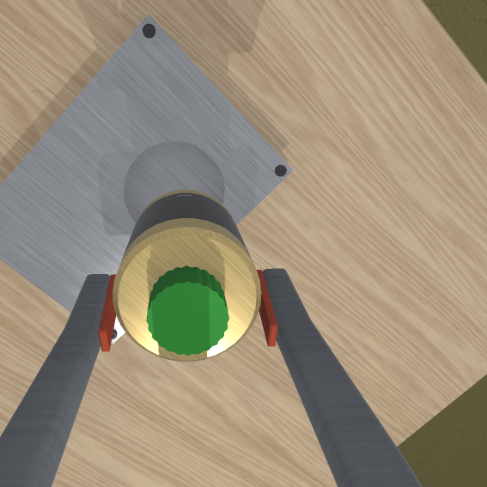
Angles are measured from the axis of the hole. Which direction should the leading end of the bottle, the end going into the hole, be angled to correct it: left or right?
left

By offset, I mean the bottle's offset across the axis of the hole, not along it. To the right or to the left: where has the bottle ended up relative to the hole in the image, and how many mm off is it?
To the right, 3 mm

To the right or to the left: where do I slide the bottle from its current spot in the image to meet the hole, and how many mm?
To the left, 3 mm

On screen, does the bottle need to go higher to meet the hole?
Yes

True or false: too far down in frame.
True
